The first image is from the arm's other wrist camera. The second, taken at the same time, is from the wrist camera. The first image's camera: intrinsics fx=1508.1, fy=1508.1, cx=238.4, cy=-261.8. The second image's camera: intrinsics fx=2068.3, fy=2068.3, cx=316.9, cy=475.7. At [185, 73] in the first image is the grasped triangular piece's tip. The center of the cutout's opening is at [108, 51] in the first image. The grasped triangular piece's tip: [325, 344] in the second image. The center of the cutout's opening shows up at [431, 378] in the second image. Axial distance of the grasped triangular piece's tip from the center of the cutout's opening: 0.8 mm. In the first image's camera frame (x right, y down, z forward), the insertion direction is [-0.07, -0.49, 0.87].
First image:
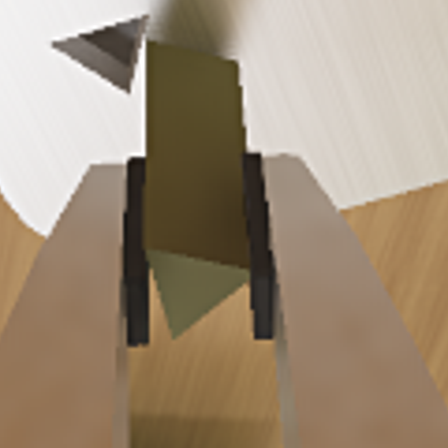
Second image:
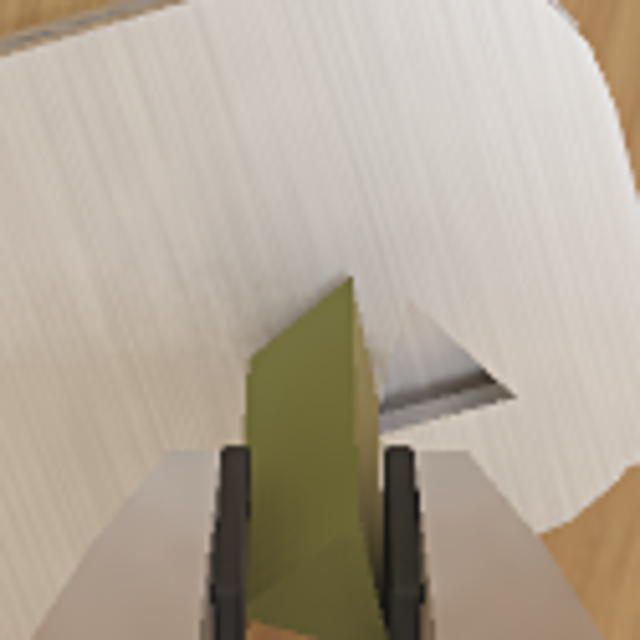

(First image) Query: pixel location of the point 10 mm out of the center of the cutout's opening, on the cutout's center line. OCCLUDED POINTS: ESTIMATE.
[108, 121]

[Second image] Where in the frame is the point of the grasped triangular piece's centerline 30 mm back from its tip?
[327, 582]

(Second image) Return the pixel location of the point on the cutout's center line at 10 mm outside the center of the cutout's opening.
[436, 427]

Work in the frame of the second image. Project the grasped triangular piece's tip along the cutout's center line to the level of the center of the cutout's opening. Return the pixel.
[326, 340]

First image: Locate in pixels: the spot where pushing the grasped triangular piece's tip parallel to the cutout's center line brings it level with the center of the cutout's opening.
[184, 67]

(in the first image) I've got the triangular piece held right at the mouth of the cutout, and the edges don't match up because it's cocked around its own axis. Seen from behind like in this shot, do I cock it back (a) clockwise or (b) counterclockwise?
b

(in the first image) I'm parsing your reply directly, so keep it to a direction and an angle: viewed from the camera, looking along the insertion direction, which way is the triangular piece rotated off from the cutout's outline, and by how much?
clockwise 35.0°

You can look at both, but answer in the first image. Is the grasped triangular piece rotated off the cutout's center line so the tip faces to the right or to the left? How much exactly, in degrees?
right, 1.3°

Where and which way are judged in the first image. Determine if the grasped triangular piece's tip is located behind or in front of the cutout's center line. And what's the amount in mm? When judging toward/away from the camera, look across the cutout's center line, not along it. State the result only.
behind, 2.6 mm

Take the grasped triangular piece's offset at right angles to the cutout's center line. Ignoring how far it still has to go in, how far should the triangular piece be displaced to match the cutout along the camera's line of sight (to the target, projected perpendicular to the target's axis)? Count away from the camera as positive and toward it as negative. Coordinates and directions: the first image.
-2.6 mm

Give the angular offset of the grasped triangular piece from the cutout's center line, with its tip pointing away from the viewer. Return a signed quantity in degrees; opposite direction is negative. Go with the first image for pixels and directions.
9.2

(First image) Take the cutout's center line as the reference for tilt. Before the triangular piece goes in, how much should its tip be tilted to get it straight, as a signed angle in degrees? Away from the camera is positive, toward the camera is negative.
-9.2°
